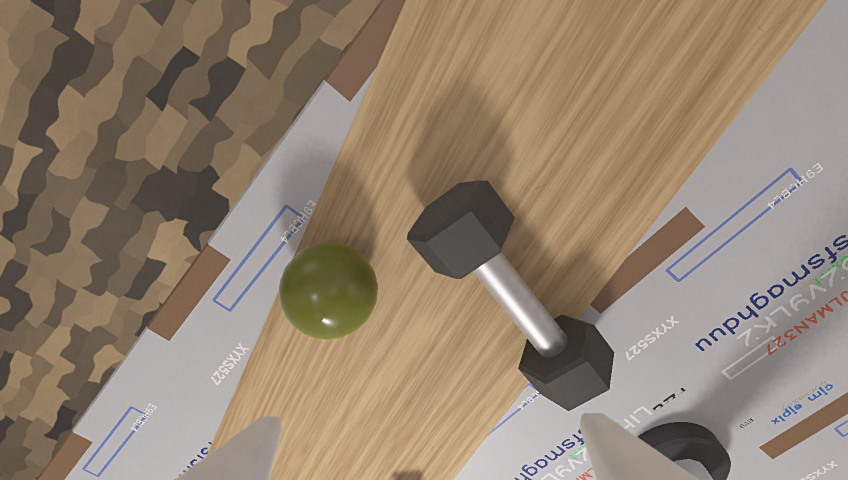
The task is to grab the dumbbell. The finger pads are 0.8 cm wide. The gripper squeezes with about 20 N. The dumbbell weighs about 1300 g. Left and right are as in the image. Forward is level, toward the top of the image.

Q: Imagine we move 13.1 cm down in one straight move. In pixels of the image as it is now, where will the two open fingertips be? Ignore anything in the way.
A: [351, 242] and [504, 240]

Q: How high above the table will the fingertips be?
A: 7.2 cm

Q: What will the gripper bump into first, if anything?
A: Nothing
